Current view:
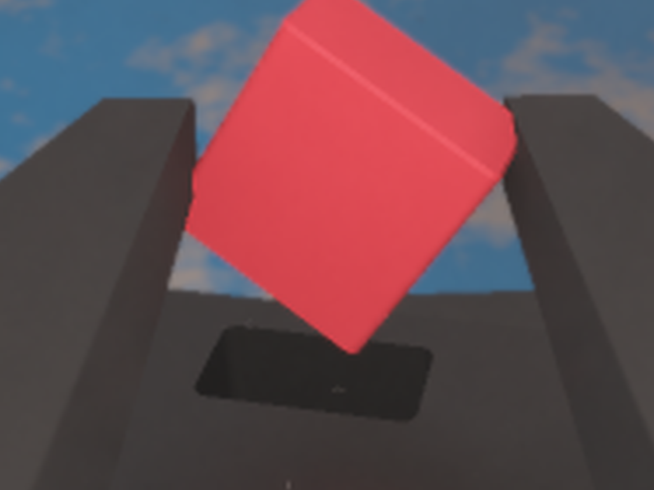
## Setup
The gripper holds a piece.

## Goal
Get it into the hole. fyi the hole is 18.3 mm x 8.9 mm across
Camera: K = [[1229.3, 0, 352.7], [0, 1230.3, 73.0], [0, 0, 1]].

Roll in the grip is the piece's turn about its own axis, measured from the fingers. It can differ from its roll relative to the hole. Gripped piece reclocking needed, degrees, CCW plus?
+25°
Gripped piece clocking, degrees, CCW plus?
-25°
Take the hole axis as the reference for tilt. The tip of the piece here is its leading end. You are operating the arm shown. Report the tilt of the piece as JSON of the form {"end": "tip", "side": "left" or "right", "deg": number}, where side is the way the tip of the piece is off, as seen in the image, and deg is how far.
{"end": "tip", "side": "left", "deg": 30}
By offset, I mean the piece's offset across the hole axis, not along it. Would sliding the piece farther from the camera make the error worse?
No
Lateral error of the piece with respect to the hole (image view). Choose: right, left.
Left
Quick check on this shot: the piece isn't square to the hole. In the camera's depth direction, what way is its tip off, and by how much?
Away from the camera, 14°
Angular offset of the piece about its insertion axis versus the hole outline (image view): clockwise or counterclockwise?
clockwise
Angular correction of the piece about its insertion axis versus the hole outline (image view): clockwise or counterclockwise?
counterclockwise
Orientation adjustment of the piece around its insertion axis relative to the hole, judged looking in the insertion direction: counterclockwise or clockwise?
counterclockwise
